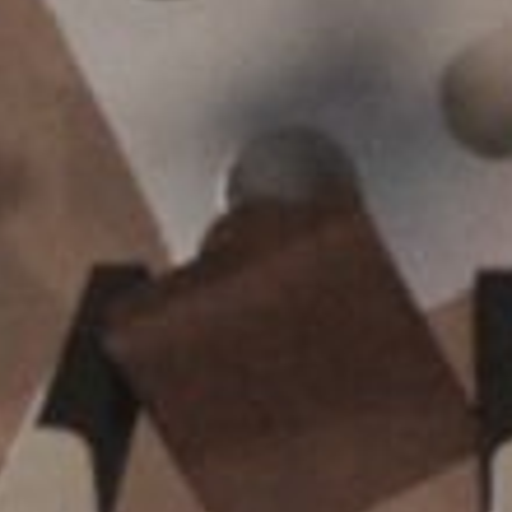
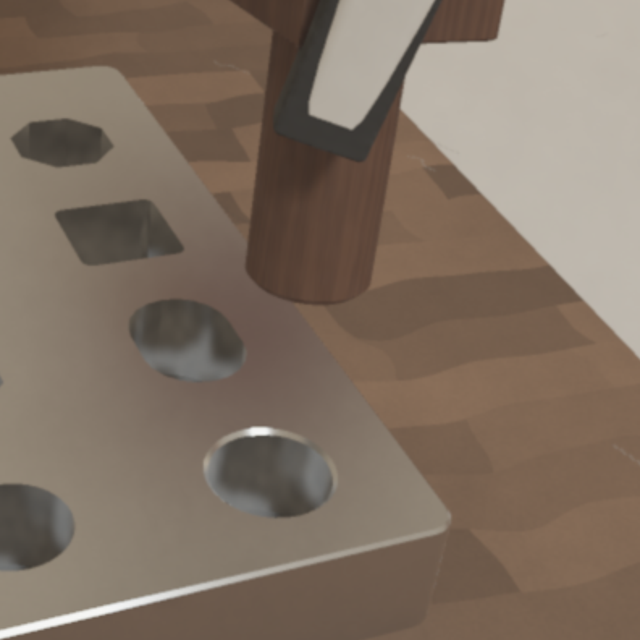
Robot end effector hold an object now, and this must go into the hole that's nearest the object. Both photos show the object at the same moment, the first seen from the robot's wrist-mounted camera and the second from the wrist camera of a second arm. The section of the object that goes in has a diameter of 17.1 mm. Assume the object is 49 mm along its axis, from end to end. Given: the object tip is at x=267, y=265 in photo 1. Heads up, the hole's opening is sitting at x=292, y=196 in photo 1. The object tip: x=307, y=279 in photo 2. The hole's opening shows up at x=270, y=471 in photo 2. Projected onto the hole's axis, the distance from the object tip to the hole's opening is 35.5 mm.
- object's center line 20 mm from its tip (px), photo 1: x=278, y=311
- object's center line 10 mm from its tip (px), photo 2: x=316, y=211
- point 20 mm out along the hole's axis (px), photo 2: x=285, y=365
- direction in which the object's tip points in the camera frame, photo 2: [-0.10, 0.86, 0.51]
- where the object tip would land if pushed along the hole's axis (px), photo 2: x=277, y=477
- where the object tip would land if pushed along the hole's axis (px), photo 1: x=284, y=204
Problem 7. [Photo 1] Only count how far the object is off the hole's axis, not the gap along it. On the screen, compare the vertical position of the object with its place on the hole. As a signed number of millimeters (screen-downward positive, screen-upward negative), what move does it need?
-1.1 mm
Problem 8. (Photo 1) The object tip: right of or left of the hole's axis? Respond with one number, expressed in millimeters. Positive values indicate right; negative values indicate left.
-1.1
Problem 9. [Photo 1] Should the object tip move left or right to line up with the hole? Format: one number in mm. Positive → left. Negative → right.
-1.1
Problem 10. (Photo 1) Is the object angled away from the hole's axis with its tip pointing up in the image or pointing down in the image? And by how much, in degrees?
0°
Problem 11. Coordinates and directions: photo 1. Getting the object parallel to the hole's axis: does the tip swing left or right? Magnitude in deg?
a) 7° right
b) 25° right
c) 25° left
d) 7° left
a
